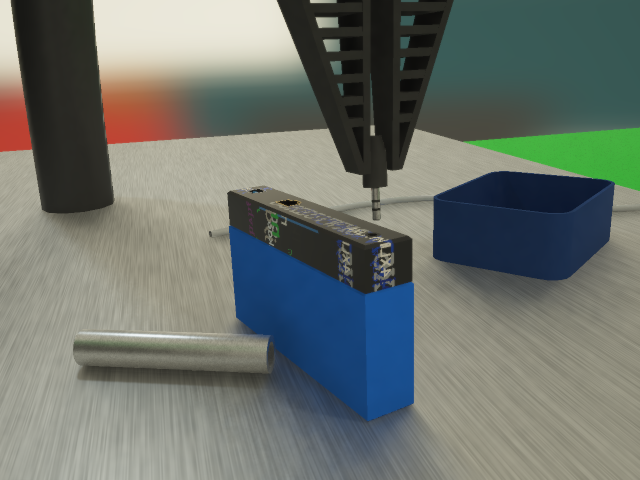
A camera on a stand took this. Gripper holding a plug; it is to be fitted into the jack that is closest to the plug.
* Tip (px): (376, 220)
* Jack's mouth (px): (372, 234)
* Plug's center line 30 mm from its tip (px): (373, 147)
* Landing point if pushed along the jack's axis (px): (376, 232)
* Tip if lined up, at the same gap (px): (372, 222)
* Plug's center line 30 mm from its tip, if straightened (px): (375, 148)
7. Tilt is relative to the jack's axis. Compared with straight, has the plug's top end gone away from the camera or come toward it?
Away
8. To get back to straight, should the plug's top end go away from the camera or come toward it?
Toward
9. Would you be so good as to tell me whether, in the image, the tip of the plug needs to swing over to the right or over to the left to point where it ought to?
It needs to swing 2° over to the left.
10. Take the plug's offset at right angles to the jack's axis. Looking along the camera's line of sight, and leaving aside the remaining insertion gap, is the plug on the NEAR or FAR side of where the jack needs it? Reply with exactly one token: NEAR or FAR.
FAR
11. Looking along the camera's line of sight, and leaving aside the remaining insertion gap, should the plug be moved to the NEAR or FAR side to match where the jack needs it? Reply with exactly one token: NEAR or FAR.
NEAR
